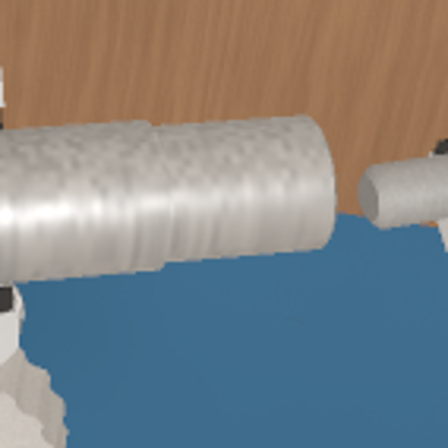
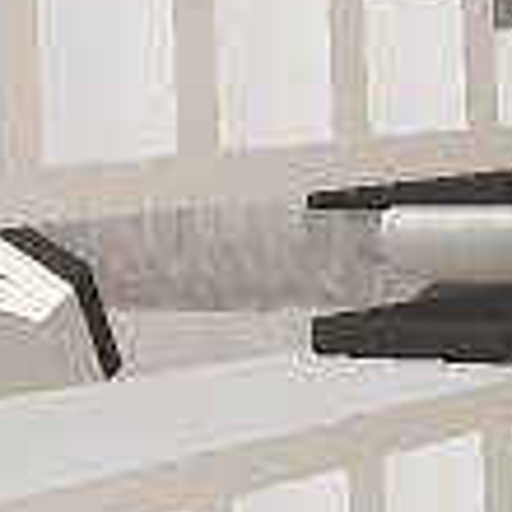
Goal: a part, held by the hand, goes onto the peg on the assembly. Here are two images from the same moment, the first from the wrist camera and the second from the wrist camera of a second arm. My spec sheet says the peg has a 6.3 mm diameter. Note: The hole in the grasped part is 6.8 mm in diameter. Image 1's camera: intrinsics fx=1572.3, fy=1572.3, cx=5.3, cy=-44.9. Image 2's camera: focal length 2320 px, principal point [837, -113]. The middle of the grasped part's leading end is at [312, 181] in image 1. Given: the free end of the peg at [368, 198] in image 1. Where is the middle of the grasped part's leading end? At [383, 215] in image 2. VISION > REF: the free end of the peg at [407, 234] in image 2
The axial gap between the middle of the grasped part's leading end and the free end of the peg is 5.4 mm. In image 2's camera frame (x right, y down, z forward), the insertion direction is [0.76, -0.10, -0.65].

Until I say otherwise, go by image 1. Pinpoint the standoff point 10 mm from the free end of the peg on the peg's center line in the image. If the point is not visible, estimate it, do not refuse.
[274, 213]

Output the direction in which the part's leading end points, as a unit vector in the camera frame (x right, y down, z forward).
[0.98, -0.05, 0.17]

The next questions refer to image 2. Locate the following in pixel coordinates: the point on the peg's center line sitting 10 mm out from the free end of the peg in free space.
[318, 234]

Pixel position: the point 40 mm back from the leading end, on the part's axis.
[116, 220]

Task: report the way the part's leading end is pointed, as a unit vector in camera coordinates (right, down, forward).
[0.69, -0.11, -0.71]

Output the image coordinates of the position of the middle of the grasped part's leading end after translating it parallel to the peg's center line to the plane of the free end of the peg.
[431, 214]

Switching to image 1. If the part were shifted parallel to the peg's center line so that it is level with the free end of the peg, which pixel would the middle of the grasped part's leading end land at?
[362, 174]

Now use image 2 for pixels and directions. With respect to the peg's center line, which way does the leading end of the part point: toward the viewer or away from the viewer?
toward

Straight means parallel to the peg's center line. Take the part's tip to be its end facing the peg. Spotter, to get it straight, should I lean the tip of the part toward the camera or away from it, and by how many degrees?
Away from the camera, 5°

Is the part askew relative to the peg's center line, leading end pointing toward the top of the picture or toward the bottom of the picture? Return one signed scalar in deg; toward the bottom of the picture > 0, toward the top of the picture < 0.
0

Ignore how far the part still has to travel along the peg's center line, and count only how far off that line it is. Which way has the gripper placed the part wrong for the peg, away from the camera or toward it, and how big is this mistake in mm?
Away from the camera, 2.1 mm.

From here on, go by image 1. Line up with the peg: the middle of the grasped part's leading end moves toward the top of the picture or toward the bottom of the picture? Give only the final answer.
down
